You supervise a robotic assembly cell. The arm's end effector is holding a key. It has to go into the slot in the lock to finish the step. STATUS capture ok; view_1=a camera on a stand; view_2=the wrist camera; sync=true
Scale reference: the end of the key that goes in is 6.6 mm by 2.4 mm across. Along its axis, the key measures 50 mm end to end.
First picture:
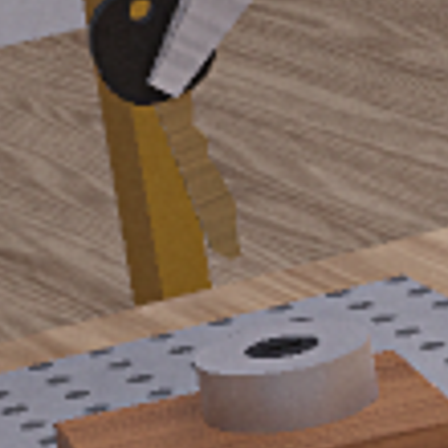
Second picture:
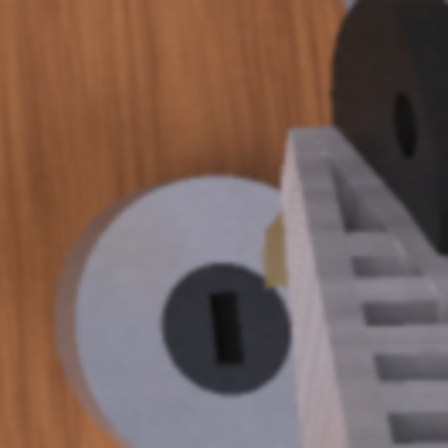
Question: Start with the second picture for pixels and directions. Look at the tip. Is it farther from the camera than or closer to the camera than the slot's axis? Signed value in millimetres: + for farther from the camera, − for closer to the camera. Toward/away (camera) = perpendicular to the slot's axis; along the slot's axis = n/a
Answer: -1.0
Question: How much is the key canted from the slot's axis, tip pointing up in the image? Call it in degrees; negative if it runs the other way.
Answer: -11.3
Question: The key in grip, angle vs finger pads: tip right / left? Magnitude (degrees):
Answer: Right, 6.3 degrees
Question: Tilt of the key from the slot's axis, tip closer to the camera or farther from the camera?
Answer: Farther
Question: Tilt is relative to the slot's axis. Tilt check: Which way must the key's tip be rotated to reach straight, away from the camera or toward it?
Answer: The tip must be rotated 8.2° toward the camera.
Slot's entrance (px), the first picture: [281, 347]
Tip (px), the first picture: [234, 255]
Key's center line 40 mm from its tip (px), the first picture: [151, 40]
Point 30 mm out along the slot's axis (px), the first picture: [253, 172]
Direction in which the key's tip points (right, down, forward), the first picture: [0.34, 0.87, 0.37]
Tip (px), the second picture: [278, 275]
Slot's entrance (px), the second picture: [226, 328]
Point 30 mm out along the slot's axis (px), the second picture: [347, 348]
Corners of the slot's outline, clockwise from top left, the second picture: [208, 292], [236, 291], [244, 364], [216, 365]
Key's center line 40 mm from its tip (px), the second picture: [407, 149]
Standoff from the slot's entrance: 17.0 mm
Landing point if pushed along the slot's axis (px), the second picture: [218, 272]
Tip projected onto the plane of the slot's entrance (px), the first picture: [250, 353]
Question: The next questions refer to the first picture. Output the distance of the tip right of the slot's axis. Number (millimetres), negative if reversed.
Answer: -5.3
